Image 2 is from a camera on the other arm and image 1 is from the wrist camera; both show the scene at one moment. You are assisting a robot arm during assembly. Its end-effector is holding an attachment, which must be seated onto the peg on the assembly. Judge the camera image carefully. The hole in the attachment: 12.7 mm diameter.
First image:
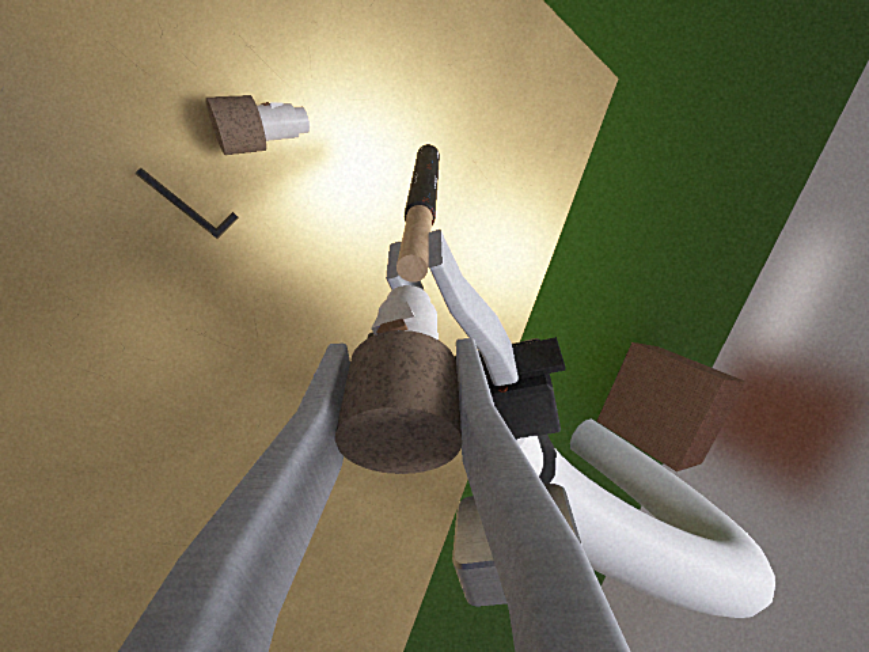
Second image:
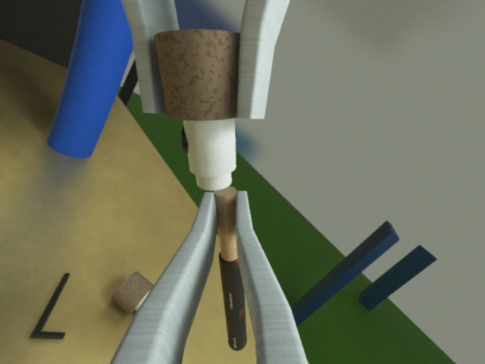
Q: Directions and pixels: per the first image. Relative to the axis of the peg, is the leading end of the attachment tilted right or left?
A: Left
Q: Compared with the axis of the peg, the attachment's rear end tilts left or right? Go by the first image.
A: Right
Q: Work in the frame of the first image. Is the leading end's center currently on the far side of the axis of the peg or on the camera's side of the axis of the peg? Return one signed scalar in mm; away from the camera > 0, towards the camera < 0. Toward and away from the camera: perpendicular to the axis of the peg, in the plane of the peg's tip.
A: +10
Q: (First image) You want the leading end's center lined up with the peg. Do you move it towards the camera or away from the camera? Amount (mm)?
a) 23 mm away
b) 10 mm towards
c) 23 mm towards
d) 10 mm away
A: b
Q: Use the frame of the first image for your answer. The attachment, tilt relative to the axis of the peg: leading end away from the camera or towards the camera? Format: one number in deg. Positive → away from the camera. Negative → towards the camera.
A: -1
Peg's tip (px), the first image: (412, 268)
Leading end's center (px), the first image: (408, 302)
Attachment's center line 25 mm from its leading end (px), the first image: (405, 349)
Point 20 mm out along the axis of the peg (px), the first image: (407, 299)
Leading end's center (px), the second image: (214, 182)
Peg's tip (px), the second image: (225, 190)
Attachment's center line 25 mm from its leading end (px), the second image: (210, 132)
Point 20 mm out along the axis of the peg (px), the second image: (222, 156)
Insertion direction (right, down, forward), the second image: [0.04, 0.91, 0.42]
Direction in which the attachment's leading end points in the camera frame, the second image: [0.01, 0.89, 0.45]
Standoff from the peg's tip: 9 mm
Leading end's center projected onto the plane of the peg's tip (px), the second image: (216, 198)
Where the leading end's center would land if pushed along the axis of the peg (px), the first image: (410, 288)
